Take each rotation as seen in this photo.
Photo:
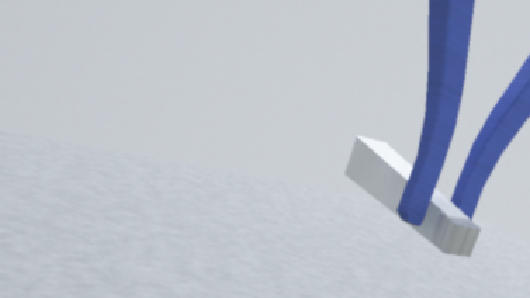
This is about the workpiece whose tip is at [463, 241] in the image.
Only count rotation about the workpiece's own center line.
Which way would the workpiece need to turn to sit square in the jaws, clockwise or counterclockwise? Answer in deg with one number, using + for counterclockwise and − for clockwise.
-12
